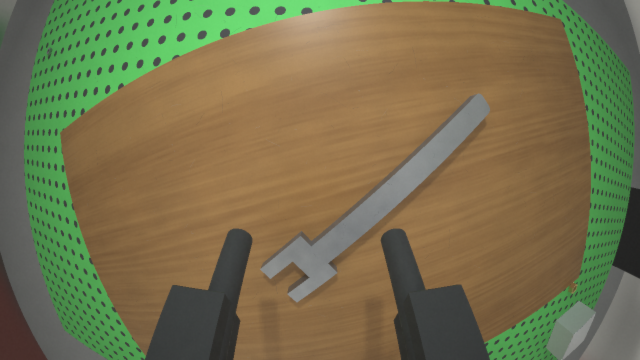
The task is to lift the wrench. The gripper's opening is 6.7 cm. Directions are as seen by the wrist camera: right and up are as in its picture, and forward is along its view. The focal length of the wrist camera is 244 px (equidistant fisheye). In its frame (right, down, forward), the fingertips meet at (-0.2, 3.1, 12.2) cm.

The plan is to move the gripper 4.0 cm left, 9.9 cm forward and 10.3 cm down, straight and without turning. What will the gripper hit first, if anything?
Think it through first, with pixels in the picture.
Path of the gripper's tip: (316, 239) to (279, 311)
Height above the table: 6.5 cm to -2.0 cm
After 10.8 cm, a finger hits the table at (242, 301).
Answer: The table

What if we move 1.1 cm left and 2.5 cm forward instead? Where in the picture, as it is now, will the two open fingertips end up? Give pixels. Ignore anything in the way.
(246, 228) and (353, 229)

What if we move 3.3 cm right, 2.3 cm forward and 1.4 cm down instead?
(315, 252) and (419, 248)

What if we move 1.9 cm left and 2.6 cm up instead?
(217, 187) and (345, 188)

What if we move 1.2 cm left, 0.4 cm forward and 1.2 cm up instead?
(232, 213) and (357, 214)
